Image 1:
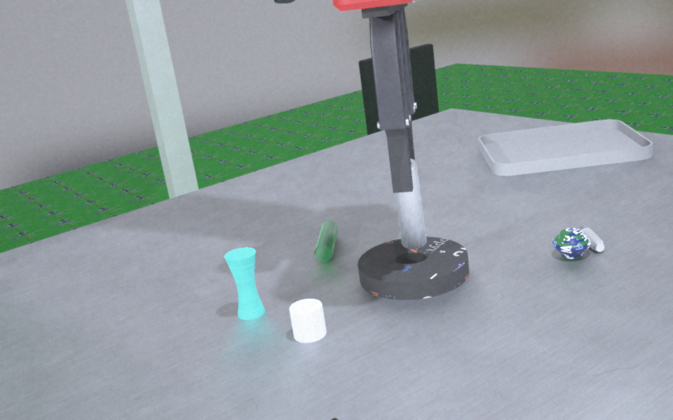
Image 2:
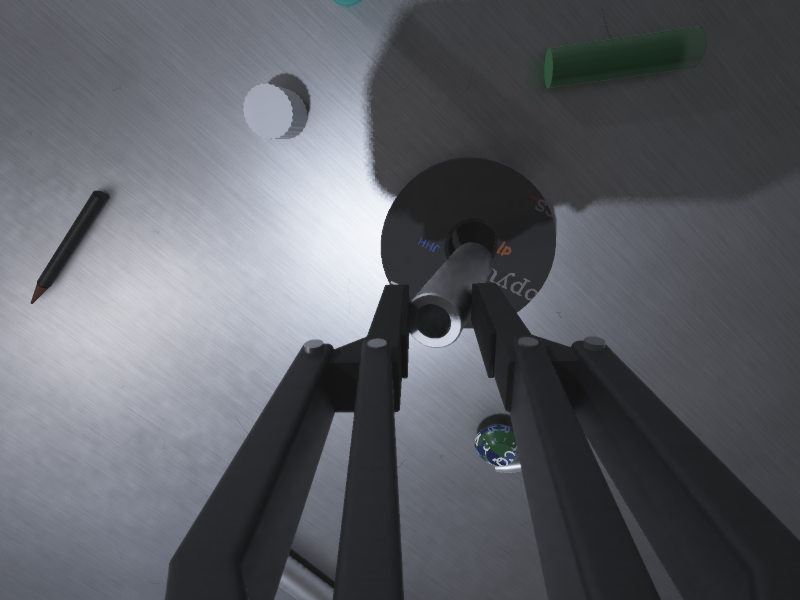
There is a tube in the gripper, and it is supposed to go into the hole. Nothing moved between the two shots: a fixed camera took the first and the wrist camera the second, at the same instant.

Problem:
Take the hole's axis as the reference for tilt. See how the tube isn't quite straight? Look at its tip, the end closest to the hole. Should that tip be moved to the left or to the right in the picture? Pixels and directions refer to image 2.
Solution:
Left

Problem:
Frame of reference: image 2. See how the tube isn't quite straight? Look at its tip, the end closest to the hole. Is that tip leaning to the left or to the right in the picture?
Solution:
Right

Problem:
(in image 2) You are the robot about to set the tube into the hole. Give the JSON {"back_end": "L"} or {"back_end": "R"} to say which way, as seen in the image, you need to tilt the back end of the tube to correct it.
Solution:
{"back_end": "R"}

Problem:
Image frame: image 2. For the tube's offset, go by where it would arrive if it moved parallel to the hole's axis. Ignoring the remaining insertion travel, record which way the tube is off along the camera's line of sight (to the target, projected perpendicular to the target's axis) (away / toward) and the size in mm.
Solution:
Away, 3.6 mm

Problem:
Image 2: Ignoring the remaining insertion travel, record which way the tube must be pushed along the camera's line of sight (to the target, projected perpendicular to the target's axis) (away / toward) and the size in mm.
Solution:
Toward, 3.6 mm

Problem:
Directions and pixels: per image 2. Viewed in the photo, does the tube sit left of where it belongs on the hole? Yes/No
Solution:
Yes

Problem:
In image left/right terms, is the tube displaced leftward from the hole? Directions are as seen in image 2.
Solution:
Yes
